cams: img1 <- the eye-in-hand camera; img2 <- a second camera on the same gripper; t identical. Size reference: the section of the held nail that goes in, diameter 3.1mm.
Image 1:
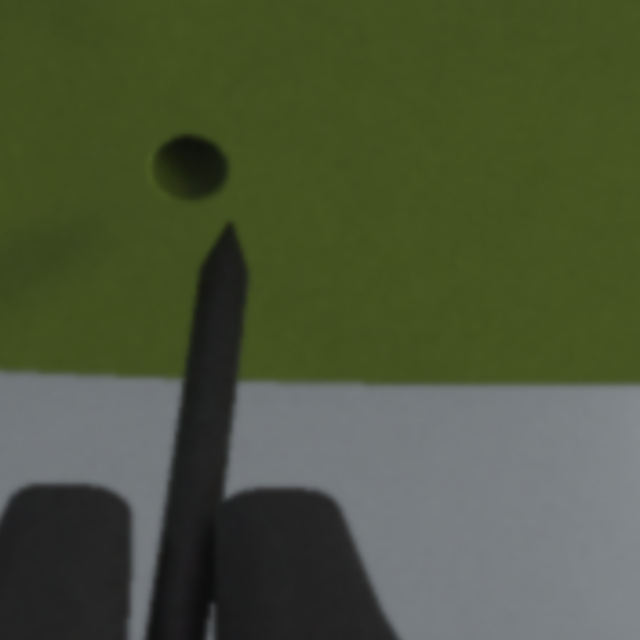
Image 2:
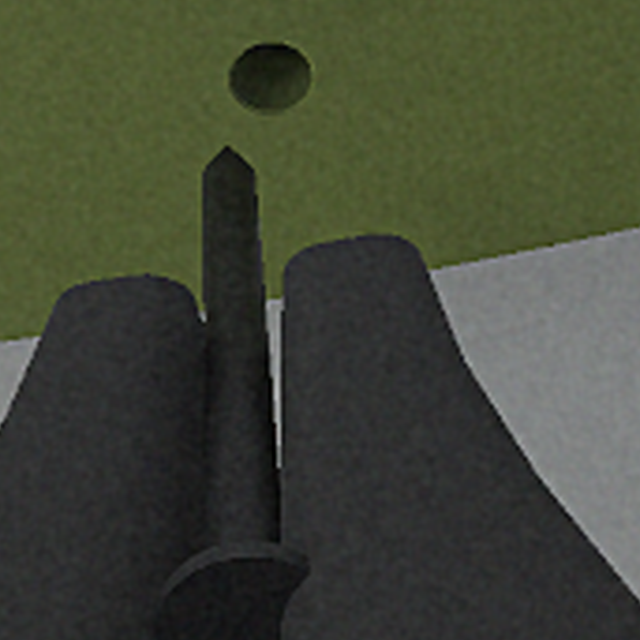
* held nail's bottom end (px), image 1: (230, 224)
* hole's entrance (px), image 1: (188, 169)
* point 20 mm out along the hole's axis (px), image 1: (180, 347)
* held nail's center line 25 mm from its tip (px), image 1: (189, 539)
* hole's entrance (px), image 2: (272, 79)
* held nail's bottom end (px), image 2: (227, 149)
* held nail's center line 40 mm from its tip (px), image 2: (244, 523)
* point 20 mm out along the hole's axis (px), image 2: (273, 268)
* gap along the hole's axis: 6.9 mm
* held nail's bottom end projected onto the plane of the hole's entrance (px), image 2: (229, 89)
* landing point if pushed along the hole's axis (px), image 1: (230, 168)
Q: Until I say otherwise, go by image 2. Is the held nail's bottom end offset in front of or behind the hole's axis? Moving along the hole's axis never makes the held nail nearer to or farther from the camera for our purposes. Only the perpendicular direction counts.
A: behind
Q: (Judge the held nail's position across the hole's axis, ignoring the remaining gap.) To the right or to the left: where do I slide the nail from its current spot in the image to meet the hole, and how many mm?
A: To the right, 2.6 mm
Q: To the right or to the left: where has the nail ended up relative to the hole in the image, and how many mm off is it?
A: To the left, 2.6 mm
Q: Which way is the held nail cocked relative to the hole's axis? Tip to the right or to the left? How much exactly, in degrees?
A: left, 2°
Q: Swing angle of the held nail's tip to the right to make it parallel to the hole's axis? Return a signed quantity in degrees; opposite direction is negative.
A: +2
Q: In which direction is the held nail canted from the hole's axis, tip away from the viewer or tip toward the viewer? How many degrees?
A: away, 10°
